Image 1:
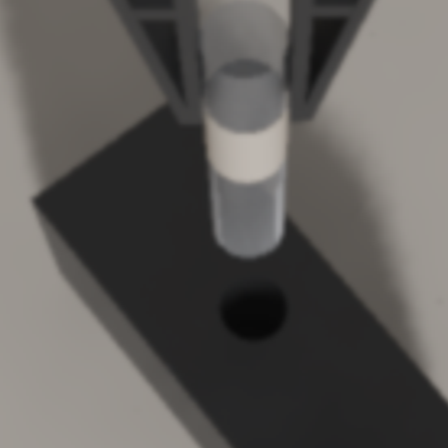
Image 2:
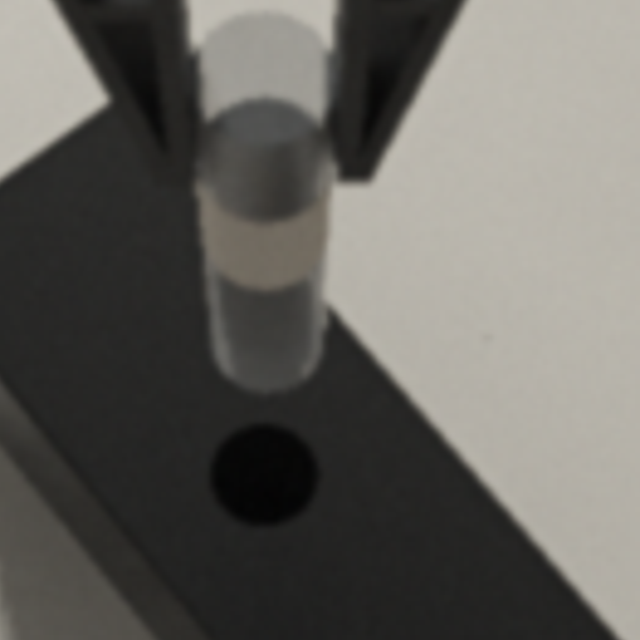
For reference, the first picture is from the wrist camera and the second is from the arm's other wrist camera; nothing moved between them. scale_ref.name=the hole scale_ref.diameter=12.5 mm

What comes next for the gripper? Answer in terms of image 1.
Move the held test tube 0.7 mm to the right. Then push it straight in.
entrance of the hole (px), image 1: [253, 308]
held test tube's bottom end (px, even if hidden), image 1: [248, 227]
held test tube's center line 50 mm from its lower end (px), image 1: [244, 39]
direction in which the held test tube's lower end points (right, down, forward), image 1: [0.00, 0.29, 0.96]
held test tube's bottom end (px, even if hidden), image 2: [267, 344]
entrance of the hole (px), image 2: [264, 475]
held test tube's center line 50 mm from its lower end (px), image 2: [263, 78]
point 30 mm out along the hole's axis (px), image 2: [261, 367]
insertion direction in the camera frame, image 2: [0.00, 0.26, 0.96]
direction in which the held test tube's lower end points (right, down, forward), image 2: [0.00, 0.23, 0.97]
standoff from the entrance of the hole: 35.9 mm
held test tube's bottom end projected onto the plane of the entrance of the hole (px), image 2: [270, 476]
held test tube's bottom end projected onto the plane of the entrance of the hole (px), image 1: [250, 308]
